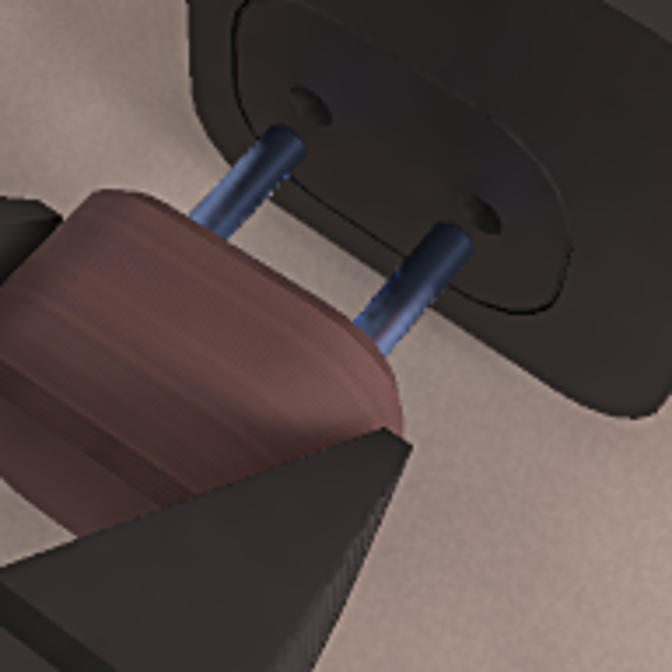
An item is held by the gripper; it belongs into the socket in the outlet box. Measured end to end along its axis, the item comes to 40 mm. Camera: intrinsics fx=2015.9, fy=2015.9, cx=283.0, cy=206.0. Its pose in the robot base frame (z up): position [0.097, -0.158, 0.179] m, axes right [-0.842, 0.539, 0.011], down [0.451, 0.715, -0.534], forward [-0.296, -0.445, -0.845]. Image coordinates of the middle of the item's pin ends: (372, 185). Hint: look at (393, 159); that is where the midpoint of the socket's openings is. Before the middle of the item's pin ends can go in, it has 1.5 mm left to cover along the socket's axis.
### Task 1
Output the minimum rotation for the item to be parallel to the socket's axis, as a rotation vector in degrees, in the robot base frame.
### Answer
[0, -1, 0]

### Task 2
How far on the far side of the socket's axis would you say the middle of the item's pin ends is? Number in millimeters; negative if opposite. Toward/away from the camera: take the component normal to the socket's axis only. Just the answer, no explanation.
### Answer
4

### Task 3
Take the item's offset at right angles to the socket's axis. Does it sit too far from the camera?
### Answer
Yes.

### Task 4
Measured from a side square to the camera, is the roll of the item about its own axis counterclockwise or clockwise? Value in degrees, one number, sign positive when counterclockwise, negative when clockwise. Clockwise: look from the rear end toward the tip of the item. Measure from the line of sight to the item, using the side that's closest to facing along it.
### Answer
23

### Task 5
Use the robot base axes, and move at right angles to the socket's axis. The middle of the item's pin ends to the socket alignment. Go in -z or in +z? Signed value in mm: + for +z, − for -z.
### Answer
4

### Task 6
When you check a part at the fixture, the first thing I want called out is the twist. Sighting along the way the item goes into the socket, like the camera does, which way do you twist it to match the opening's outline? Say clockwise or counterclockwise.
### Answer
clockwise

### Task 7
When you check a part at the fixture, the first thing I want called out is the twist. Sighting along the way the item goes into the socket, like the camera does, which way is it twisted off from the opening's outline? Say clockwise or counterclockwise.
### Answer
counterclockwise

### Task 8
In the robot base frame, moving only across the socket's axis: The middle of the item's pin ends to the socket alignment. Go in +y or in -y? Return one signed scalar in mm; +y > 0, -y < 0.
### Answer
1

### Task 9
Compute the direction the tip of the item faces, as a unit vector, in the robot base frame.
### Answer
[-0.94, -0.34, 0.01]
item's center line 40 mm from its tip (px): (92, 503)
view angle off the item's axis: 63°
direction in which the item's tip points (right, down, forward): [0.61, -0.67, 0.42]
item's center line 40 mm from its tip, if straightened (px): (89, 499)
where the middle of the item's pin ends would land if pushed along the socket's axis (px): (382, 174)
